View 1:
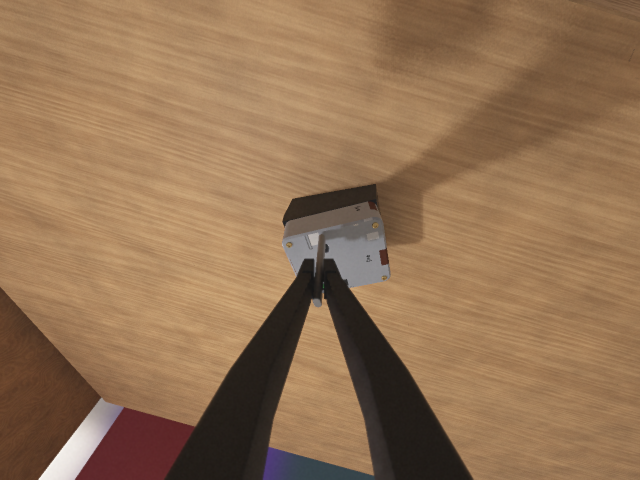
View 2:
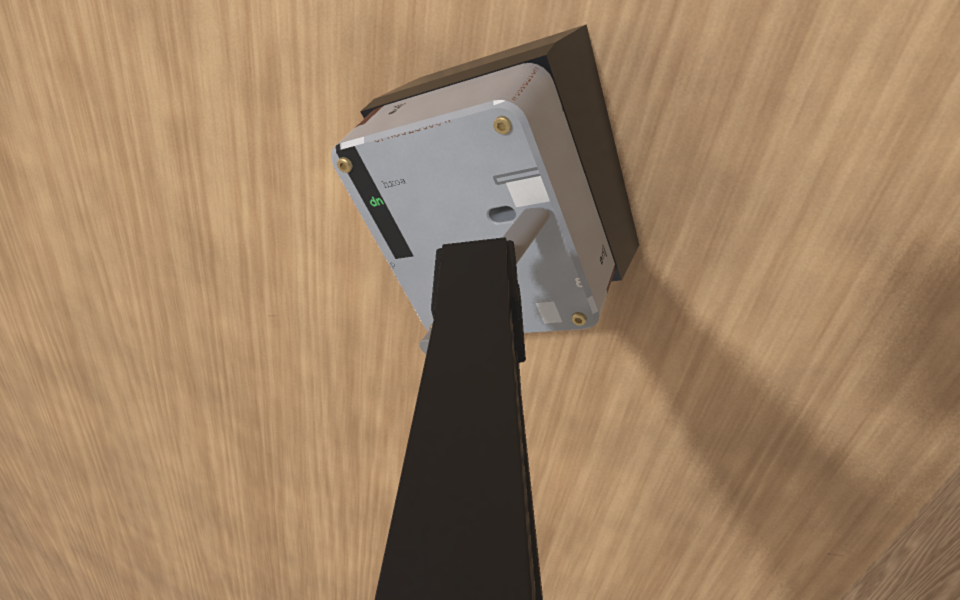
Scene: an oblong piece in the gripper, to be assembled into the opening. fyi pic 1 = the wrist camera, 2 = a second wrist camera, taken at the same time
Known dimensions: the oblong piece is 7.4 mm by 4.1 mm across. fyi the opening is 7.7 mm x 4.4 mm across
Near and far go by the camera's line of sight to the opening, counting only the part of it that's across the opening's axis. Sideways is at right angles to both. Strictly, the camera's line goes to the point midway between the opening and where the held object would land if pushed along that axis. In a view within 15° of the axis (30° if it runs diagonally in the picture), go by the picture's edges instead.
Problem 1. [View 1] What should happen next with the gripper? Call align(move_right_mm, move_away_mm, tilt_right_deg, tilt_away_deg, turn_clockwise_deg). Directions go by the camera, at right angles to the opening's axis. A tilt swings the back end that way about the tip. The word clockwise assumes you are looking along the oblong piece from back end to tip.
align(2.1, 10.2, 4, -4, -4)
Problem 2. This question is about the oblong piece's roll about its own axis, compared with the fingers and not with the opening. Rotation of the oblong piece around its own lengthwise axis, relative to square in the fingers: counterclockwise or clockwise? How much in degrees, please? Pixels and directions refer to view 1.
11.7° counterclockwise
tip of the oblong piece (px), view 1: (322, 238)
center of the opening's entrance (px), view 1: (325, 248)
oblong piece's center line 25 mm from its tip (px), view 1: (320, 264)
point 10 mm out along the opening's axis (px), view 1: (326, 257)
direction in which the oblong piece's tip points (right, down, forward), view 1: [0.06, -0.65, 0.76]
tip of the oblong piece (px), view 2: (536, 214)
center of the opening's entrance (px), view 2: (501, 215)
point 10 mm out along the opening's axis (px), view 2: (488, 237)
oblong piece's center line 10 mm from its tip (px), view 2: (520, 235)
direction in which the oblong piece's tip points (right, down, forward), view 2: [0.42, -0.58, 0.70]
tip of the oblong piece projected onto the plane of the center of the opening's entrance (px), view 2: (538, 210)
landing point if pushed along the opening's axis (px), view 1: (322, 236)
